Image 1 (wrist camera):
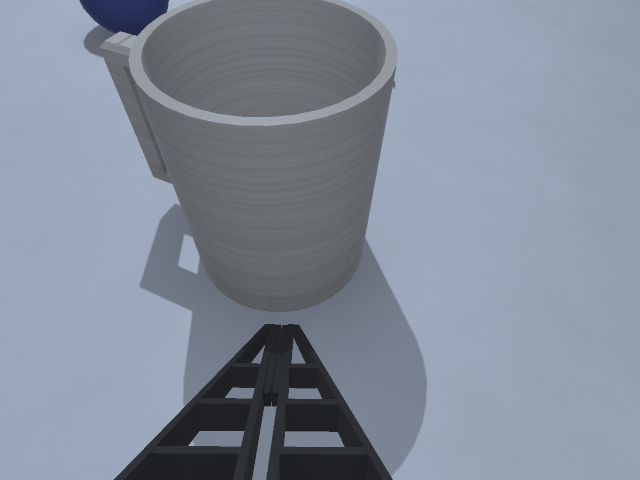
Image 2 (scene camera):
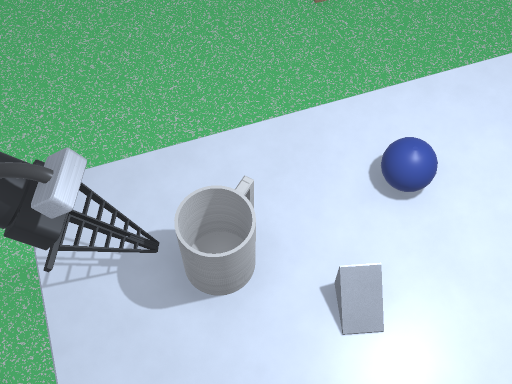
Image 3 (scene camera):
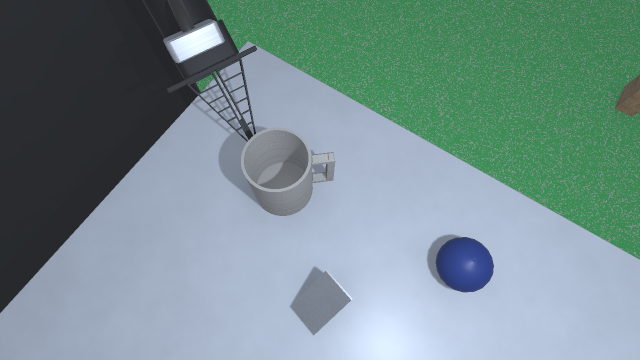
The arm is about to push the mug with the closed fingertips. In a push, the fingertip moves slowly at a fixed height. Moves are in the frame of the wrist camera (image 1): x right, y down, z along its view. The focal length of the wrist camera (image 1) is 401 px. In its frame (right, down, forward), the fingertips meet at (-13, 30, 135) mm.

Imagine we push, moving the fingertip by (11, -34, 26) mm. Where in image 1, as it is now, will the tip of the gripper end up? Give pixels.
(316, 231)

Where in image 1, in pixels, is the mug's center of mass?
(264, 173)

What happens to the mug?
It slides, and turns counterclockwise by about 10° (seen from above).
